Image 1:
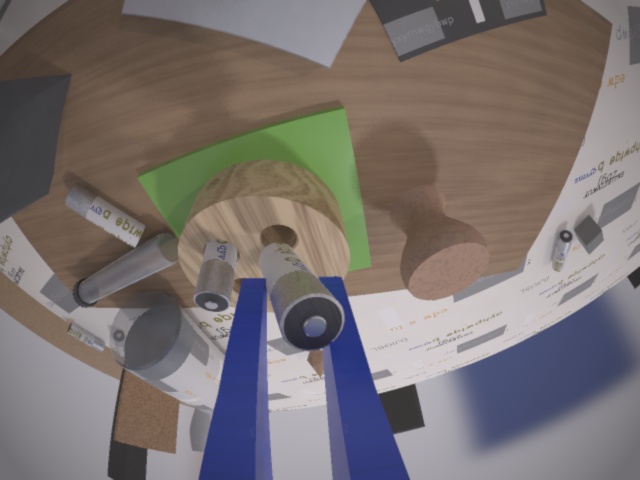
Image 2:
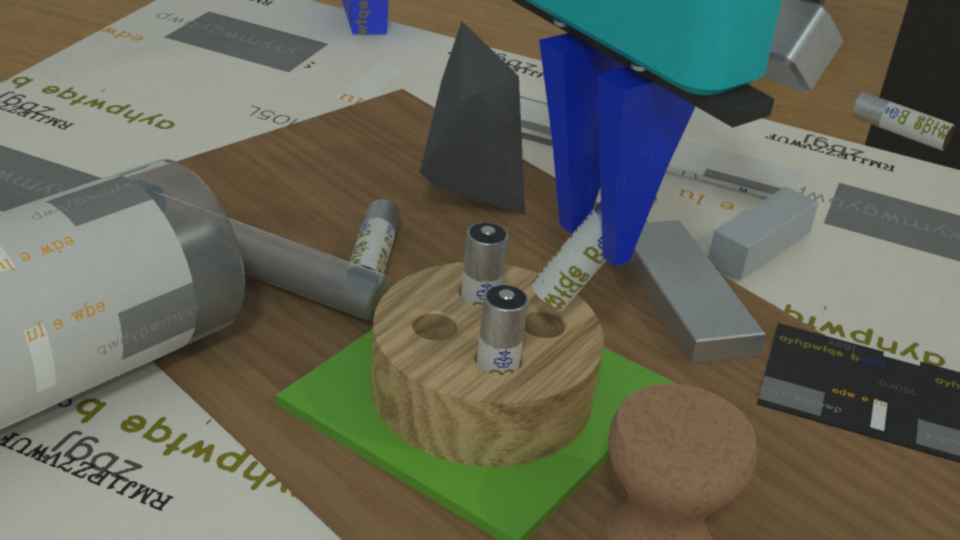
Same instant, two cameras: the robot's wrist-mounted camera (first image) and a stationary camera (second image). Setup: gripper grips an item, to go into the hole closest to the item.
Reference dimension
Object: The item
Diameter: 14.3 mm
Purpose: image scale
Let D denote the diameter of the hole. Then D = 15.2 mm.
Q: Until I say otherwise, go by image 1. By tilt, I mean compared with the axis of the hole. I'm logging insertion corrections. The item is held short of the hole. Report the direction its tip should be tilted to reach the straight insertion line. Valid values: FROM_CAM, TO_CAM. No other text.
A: TO_CAM

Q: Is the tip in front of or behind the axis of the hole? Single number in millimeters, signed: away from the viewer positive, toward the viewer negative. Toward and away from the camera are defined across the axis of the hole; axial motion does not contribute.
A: 0

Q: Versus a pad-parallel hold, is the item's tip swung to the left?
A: Yes

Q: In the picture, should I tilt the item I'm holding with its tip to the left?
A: No

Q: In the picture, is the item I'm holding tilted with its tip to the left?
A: Yes
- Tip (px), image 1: [277, 260]
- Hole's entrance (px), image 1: [278, 239]
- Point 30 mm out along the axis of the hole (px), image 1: [277, 302]
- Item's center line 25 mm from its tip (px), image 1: [290, 283]
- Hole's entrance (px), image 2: [542, 323]
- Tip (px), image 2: [546, 297]
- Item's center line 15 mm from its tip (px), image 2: [574, 264]
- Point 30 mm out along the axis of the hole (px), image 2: [553, 251]
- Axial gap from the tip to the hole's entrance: 11 mm
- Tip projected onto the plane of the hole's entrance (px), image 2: [542, 323]
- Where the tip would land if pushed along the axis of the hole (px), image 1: [278, 240]
